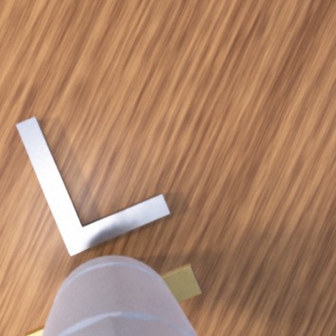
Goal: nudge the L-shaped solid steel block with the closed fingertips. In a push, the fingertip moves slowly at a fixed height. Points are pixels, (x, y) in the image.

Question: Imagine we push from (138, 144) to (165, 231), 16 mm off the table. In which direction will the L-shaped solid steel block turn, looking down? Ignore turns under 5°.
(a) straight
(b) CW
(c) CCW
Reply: b
